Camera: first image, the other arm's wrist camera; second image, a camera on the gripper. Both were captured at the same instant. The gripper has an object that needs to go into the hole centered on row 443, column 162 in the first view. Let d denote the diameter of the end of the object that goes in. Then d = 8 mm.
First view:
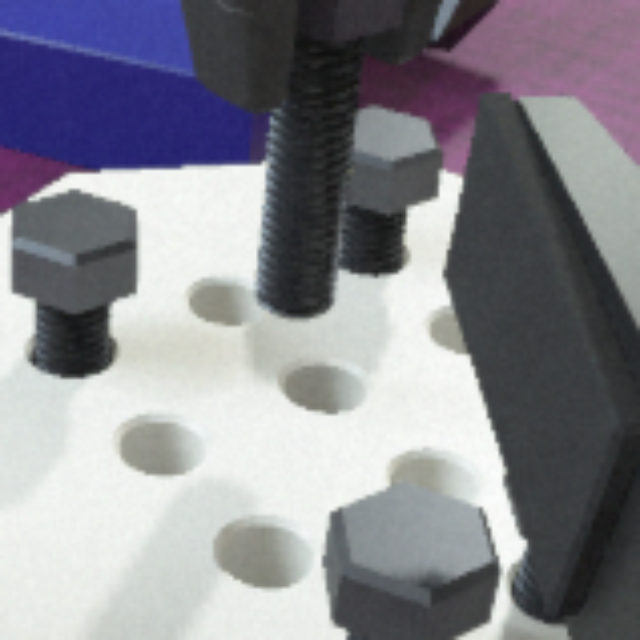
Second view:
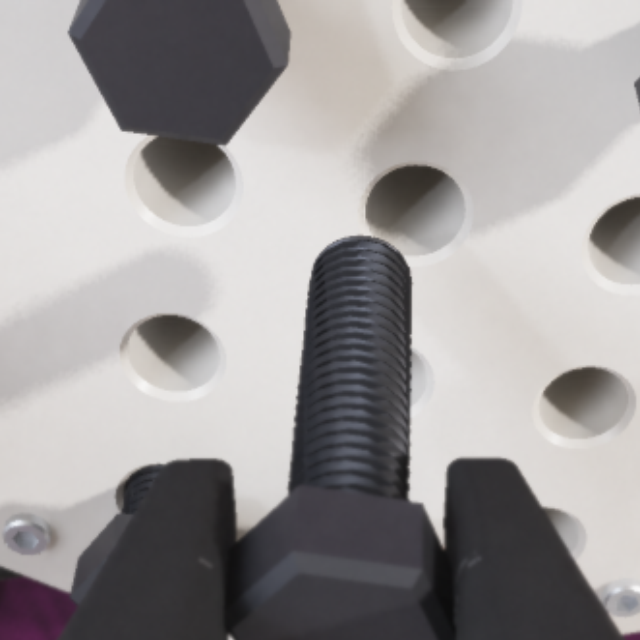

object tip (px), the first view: (294, 296)
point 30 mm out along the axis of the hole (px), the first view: (179, 168)
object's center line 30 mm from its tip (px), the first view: (322, 15)
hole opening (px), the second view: (184, 184)
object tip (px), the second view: (360, 277)
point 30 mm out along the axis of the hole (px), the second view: (142, 404)
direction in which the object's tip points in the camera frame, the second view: [0.03, -0.73, 0.69]
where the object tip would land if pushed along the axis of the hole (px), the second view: (360, 201)
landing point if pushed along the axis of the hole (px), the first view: (283, 395)
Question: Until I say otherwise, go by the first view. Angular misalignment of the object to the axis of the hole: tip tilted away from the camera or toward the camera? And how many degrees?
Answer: away, 3°
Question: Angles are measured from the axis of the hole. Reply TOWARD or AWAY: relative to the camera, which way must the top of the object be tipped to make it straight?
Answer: AWAY
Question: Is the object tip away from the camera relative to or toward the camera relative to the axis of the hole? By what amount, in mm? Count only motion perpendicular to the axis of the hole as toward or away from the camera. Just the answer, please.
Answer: away, 9.3 mm
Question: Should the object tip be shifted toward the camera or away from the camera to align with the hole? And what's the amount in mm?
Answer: toward, 9.3 mm
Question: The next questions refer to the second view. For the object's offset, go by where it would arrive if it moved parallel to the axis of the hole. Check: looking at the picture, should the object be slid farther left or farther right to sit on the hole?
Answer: Farther left
